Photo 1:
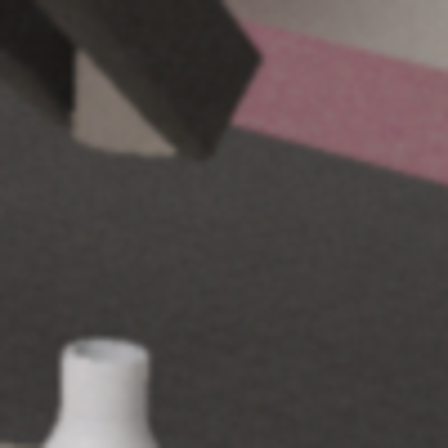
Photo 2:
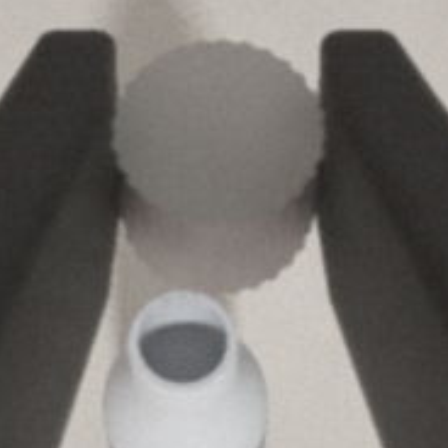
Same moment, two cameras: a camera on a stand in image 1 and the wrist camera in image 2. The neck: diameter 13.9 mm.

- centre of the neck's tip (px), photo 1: (106, 352)
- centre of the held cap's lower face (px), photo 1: (136, 140)
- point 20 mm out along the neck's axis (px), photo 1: (110, 240)
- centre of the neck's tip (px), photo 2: (182, 340)
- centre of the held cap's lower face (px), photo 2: (217, 205)
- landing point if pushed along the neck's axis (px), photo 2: (215, 335)
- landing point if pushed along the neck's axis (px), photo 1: (127, 356)
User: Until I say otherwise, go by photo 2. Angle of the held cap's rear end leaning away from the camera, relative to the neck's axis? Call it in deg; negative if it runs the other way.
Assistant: 0
